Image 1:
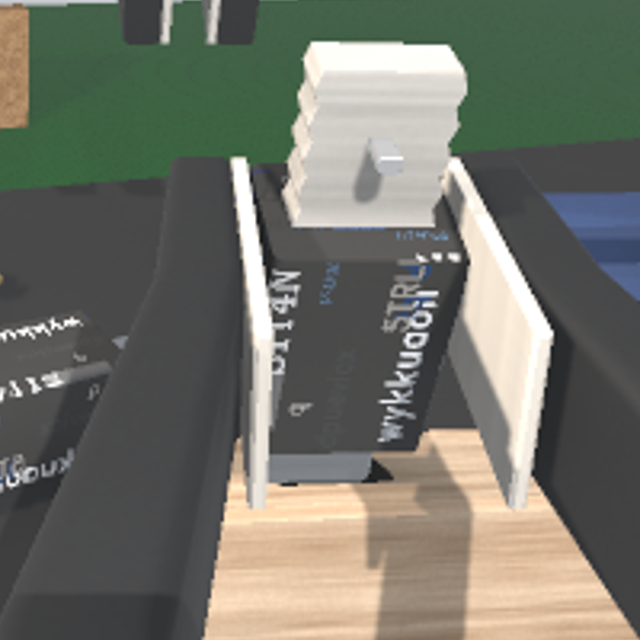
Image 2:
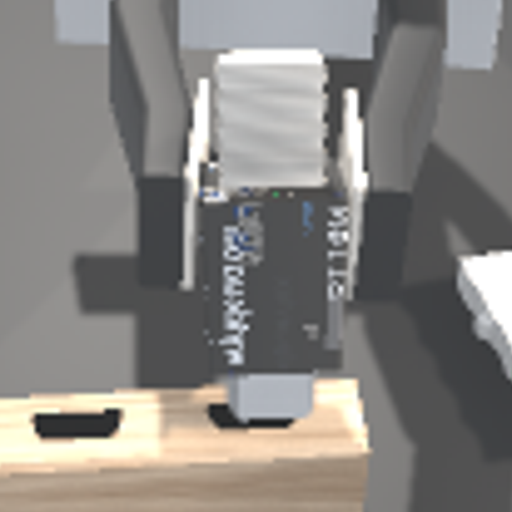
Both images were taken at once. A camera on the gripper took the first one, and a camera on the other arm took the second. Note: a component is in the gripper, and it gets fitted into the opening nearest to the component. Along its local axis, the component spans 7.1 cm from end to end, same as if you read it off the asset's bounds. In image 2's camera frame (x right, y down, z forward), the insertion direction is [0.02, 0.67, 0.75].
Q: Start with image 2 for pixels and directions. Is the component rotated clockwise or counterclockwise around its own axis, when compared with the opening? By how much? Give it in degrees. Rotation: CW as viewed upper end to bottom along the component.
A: Clockwise, 1°

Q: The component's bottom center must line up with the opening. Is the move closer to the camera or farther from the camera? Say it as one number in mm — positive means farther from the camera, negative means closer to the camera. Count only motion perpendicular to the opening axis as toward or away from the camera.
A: -1

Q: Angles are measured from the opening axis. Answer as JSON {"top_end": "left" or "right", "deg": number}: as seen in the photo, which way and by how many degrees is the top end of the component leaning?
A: {"top_end": "left", "deg": 2}

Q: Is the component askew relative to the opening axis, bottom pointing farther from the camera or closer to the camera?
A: Closer

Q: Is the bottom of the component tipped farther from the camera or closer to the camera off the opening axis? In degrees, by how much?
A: Closer, 15°

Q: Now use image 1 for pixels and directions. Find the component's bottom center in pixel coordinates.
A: [306, 464]

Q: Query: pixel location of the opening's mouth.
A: [329, 469]

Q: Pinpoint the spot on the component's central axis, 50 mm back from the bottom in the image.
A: [359, 197]

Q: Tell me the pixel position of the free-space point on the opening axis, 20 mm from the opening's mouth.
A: [340, 350]

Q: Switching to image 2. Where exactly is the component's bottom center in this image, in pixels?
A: [272, 410]

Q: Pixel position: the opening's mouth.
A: [253, 415]

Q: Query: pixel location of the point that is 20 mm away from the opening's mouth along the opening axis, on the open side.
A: [255, 340]

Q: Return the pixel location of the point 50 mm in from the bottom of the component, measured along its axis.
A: [271, 169]

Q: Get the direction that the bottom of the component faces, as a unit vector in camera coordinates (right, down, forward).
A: [0.03, 0.84, 0.55]

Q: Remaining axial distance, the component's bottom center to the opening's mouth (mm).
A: 1 mm

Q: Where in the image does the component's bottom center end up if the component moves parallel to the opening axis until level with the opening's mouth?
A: [272, 413]

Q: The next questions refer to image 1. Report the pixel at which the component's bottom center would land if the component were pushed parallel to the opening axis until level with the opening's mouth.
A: [306, 470]
